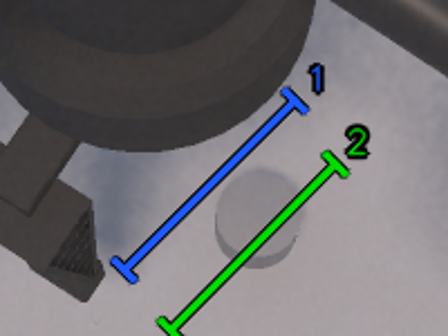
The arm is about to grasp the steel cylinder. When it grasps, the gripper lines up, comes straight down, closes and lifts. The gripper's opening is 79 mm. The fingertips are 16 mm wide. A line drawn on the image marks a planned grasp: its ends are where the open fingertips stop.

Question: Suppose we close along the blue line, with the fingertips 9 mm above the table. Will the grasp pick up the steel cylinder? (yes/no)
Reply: no
